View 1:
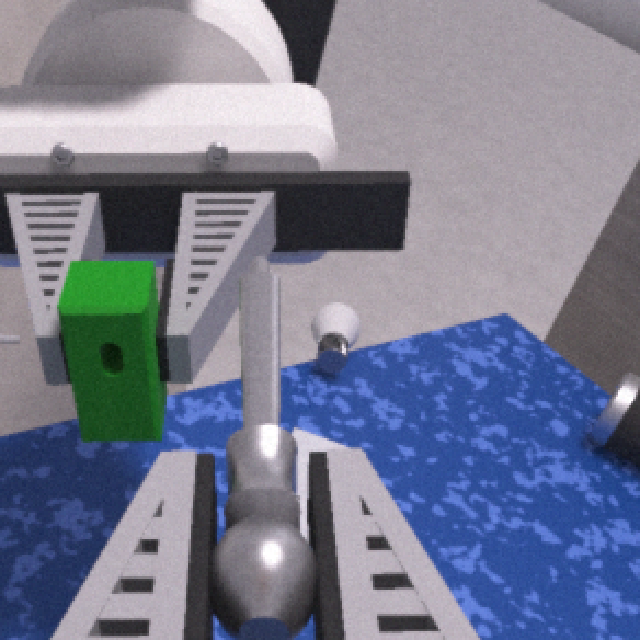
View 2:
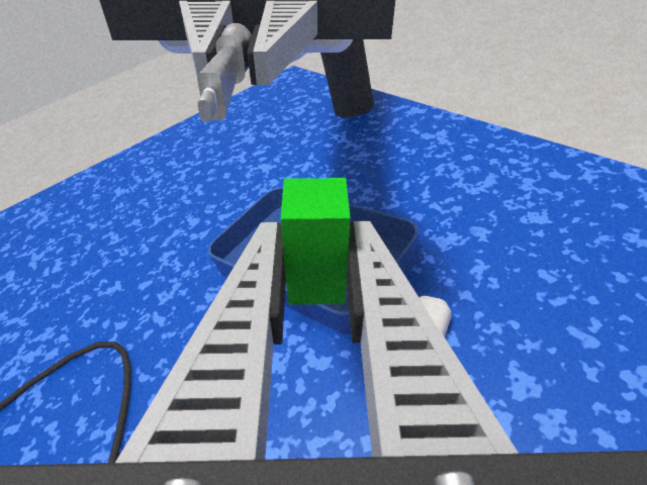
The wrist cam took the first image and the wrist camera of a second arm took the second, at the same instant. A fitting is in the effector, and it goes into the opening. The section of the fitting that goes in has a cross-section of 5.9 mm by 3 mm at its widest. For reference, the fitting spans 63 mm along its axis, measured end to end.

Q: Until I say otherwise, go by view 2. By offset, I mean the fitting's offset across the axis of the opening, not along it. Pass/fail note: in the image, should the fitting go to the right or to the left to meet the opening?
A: To the right
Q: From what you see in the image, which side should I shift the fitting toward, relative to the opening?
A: The right
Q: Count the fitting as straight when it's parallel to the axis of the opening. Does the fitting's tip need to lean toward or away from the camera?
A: It needs to lean away from the camera.
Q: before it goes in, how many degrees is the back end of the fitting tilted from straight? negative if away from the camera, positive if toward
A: -4°
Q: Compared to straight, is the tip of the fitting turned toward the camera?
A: Yes
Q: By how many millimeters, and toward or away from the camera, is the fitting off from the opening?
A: 15.4 mm toward the camera.
